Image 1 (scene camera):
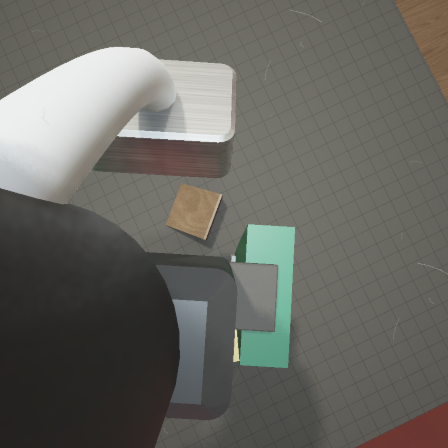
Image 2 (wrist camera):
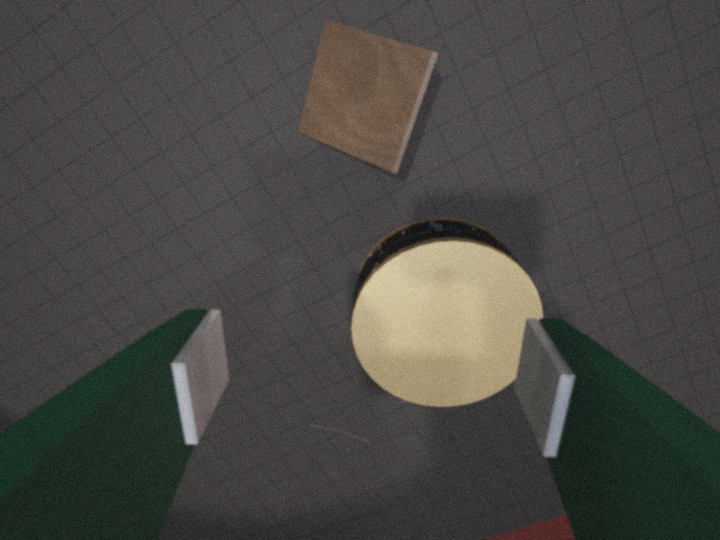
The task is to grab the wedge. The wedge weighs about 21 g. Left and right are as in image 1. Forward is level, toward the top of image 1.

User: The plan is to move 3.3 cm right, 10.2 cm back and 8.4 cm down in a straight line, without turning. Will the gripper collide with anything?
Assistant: No.
